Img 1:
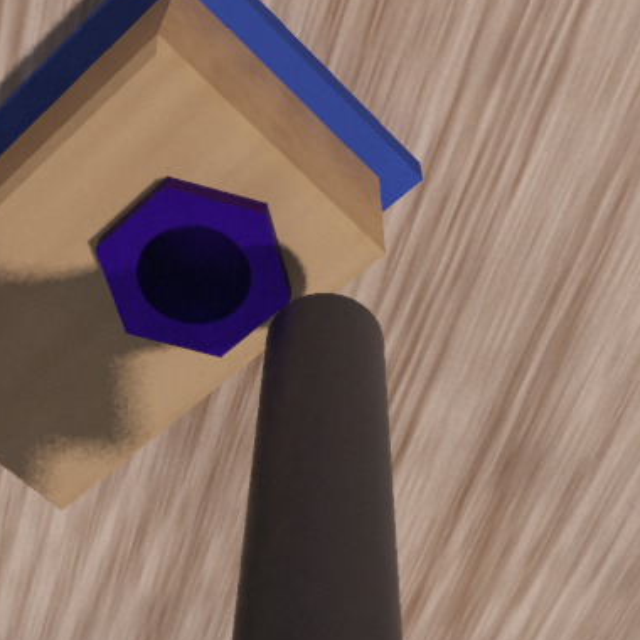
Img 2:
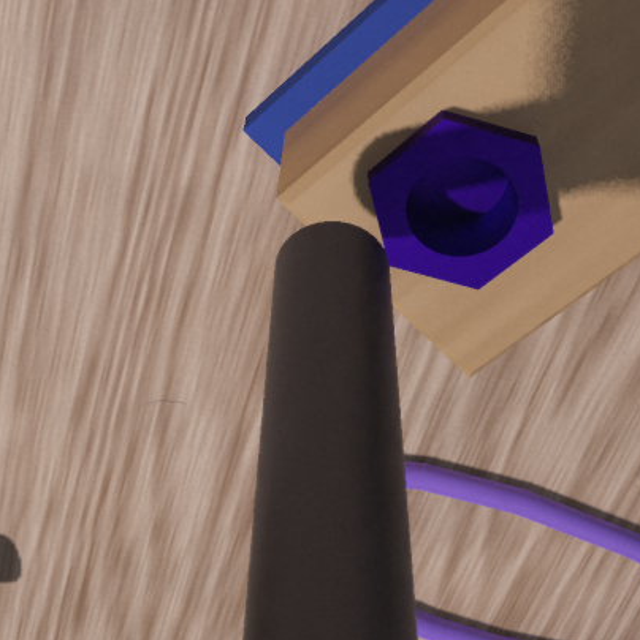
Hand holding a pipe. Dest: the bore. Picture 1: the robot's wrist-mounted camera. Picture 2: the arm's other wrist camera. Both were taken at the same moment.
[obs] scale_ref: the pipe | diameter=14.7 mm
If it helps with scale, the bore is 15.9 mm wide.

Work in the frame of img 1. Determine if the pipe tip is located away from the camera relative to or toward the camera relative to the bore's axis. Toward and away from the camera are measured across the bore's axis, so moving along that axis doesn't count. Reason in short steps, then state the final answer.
Img 1: tip at (324, 344), bore at (193, 275)
Img 2: tip at (332, 270), bore at (462, 208)
Let g be the gap along the axis, d the offset away from img 1's camera, and s the offset to the right in img 1
s ≈ 18.0 mm
In img 1 it looks 5.3 mm out along the axis: 0.51 g + 0.85 d - 0.09 s = 5.3
In img 2 it looks 4.6 mm out along the axis: 0.46 g - 0.84 d - 0.29 s = 4.6
Solving: g = 17.3 mm, d = -2.2 mm
=> Toward
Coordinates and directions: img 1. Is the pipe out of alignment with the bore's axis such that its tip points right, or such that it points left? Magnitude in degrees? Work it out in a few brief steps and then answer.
Tip at (324, 344)
30 mm back along its center line: (321, 495)
If it were straight, that would be at (324, 506)
The difference has a component of 4.8 px left
At about 9.78 px/mm, that's 4.8 / 9.78 = 0.5 mm
Its tail end leans asin(0.5 / 30) = 1° that way, so its tip points right
=> Right, 1°
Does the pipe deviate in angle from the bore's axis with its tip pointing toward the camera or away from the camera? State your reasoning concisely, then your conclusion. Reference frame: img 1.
If it were straight, the pipe would be seen about 33° from end-on
It's seen about 31° from end-on
Its tail end leans 33 - 31 = 2° toward the camera, so its tip points away from the camera
=> Away
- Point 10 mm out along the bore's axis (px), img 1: (186, 314)
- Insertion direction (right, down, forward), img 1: [0.02, -0.49, 0.87]
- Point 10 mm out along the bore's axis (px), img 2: (468, 242)
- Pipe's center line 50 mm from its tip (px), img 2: (330, 571)
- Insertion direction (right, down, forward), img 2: [0.02, -0.49, 0.87]
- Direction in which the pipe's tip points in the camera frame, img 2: [0.01, -0.53, 0.85]
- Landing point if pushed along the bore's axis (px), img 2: (333, 209)
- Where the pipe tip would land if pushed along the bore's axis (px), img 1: (325, 275)
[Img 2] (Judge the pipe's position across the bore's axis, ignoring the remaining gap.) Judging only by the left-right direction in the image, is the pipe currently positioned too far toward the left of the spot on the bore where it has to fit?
Yes
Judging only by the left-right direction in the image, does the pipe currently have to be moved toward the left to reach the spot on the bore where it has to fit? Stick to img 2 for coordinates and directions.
No
